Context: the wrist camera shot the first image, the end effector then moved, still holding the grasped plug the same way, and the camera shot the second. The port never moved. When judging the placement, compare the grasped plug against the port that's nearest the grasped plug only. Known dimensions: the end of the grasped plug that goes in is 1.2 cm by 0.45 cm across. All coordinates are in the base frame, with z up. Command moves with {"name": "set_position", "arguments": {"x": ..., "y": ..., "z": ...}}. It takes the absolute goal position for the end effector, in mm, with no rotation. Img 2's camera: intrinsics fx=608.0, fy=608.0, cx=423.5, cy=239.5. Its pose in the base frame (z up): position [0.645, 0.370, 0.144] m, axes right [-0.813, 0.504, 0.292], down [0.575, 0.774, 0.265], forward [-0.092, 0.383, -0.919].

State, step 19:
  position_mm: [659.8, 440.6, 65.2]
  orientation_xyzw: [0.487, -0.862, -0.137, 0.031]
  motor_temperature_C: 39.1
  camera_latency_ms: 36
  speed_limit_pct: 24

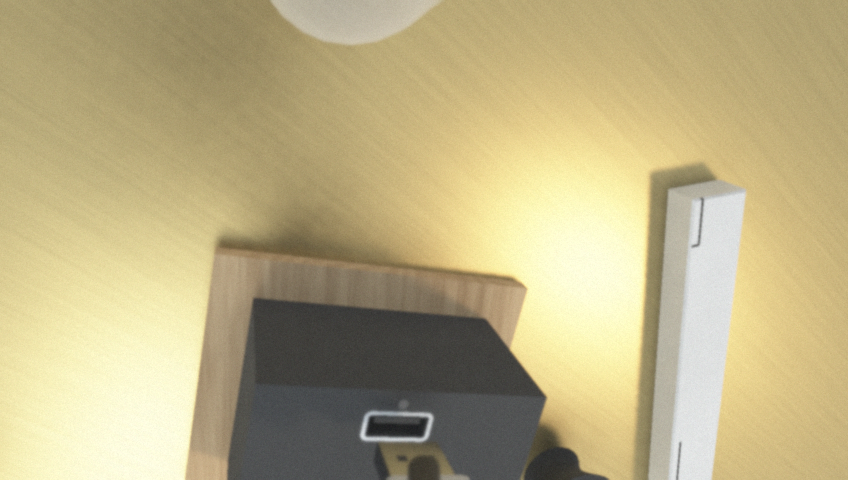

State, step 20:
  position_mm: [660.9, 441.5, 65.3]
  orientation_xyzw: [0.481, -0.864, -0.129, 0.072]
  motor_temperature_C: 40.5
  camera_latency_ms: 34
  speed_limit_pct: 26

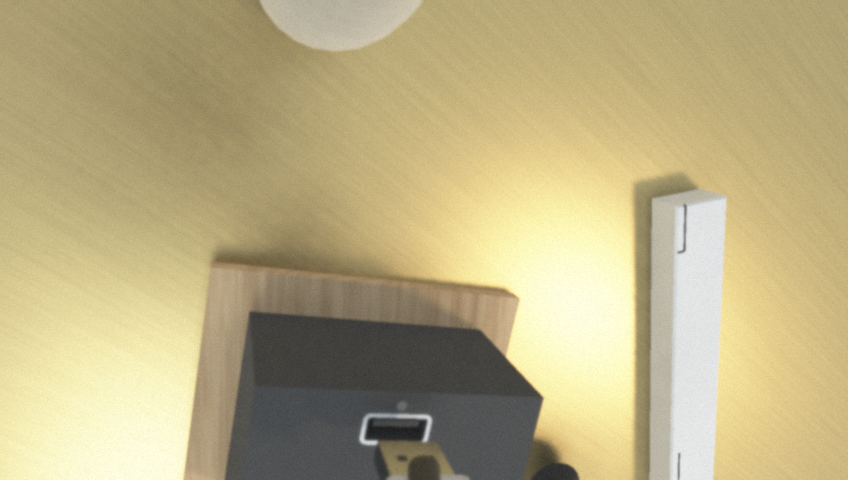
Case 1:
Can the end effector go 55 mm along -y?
{"name": "set_position", "arguments": {"x": 660.9, "y": 386.5, "z": 65.3}}
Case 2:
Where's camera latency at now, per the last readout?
34 ms
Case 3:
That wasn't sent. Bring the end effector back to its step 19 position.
{"name": "set_position", "arguments": {"x": 659.8, "y": 440.6, "z": 65.2}}
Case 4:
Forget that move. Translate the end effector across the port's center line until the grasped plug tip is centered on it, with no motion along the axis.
{"name": "set_position", "arguments": {"x": 660.8, "y": 441.7, "z": 65.3}}
